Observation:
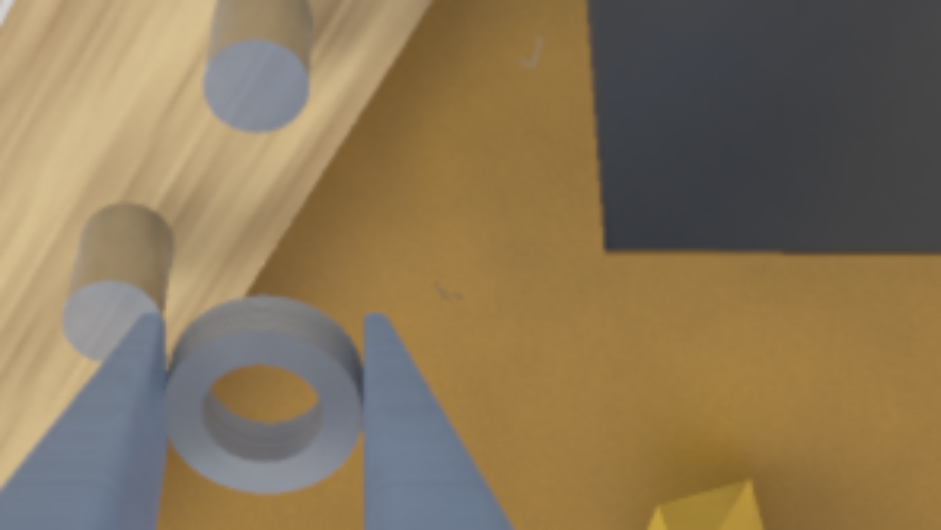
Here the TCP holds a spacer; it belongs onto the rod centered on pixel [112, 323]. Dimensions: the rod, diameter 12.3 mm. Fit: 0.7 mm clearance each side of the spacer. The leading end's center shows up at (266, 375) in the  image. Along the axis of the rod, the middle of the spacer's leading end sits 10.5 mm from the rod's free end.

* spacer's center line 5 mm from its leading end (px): (263, 403)
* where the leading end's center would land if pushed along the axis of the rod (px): (270, 320)
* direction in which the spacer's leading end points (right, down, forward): [0.03, -0.39, 0.92]
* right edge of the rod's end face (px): (162, 329)

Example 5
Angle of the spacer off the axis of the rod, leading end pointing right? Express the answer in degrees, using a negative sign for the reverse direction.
2
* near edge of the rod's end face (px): (116, 281)
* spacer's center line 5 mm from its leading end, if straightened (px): (264, 403)

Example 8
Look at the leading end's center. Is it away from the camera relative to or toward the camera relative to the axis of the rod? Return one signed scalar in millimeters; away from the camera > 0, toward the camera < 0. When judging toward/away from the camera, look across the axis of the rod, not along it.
-3.2
